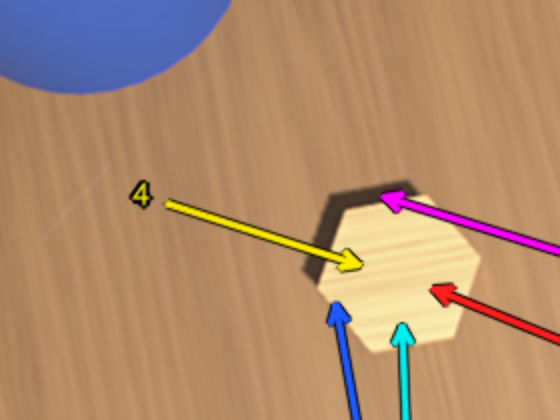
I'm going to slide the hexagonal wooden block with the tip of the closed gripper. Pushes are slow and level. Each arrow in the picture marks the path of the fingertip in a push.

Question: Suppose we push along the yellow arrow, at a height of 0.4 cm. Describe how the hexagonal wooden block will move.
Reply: It slides along with almost no turn.
